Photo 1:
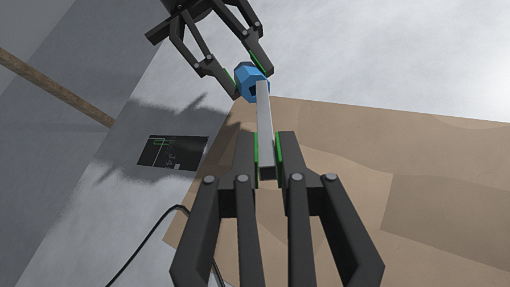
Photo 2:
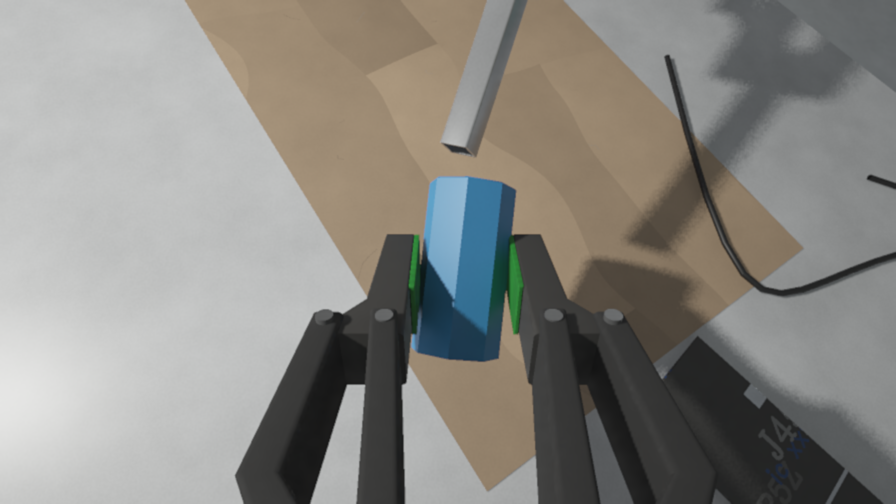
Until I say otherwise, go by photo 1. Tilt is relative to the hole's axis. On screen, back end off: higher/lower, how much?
Lower, 6°
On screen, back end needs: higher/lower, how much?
Higher, 6°
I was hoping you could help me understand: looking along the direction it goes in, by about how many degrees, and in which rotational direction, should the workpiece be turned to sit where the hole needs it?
15° counterclockwise
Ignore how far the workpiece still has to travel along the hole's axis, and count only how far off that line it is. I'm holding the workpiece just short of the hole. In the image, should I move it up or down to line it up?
down
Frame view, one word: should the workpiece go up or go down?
down
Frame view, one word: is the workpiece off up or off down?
up
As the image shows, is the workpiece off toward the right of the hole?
Yes
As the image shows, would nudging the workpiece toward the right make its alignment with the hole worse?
Yes
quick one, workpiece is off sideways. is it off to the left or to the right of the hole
to the right
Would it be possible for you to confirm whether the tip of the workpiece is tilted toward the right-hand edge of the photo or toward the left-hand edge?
It is tilted toward the right-hand edge.
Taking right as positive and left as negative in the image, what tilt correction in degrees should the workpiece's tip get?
-10°
